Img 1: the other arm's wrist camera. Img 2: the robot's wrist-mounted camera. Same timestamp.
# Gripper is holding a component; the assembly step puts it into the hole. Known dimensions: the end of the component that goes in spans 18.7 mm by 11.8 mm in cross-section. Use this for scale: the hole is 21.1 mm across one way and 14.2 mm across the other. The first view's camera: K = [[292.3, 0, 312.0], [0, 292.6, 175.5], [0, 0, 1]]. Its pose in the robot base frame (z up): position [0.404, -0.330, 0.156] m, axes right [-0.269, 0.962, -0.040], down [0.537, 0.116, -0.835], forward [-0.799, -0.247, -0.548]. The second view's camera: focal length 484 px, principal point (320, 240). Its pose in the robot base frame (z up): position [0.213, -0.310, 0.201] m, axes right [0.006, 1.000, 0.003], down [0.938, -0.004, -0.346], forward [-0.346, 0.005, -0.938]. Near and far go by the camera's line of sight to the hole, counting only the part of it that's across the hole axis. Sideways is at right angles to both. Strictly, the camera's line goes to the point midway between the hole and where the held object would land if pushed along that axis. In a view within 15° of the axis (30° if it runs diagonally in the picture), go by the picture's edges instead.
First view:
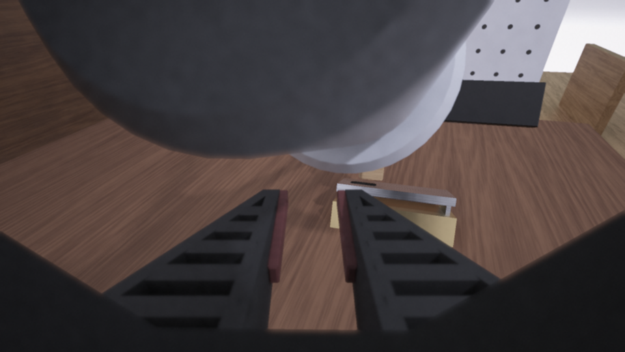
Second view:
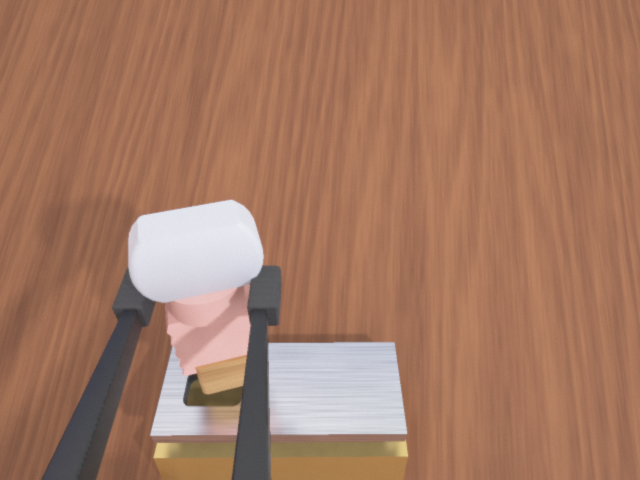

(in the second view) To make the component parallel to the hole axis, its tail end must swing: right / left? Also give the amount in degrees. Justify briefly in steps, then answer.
Tip at (227, 375)
50 mm back along its center line: (204, 284)
If it were straight, that would be at (204, 284)
The difference has a component of 0.0 px left
At about 3.54 px/mm, that's 0.0 / 3.54 = 0.0 mm
Its tail end leans asin(0.0 / 50) = 0° that way
Final answer: 0°
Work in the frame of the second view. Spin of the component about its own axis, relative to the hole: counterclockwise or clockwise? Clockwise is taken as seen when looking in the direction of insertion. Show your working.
Across its tip, its midline runs from (202, 381) to (251, 369)
Matched to the hole, that would run from (202, 375) to (252, 375)
So it's rolled about 16° counterclockwise
Final answer: counterclockwise
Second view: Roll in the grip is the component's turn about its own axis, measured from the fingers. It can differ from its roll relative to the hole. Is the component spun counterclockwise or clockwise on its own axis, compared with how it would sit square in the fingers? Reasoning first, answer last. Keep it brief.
Across its tip, its midline runs from (202, 381) to (251, 369)
Square in the fingers, that would run from (202, 375) to (252, 375)
So it's rolled about 16° counterclockwise
Final answer: counterclockwise
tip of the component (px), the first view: (370, 178)
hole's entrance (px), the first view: (363, 183)
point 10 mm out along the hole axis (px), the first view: (364, 171)
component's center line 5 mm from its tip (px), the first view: (371, 172)
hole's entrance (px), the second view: (214, 388)
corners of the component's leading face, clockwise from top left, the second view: (201, 368), (249, 356), (254, 382), (204, 395)
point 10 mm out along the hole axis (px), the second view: (209, 373)
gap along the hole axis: 4.3 mm
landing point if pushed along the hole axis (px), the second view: (229, 381)
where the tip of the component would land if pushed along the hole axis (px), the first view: (369, 183)
